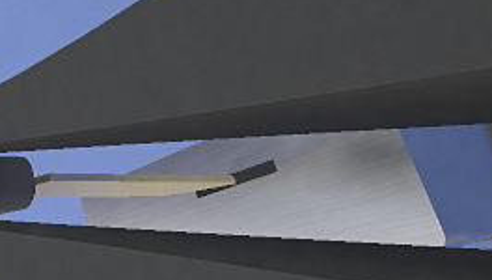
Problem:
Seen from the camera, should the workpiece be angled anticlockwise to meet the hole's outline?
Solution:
Yes

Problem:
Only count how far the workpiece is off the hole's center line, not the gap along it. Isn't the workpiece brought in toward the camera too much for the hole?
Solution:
No

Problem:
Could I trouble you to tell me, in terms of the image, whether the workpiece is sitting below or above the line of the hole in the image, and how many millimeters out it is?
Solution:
Below, 1.2 mm

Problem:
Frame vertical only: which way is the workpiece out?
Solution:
Toward the bottom

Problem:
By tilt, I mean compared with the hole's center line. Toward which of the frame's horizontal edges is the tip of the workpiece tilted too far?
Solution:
Toward the bottom edge
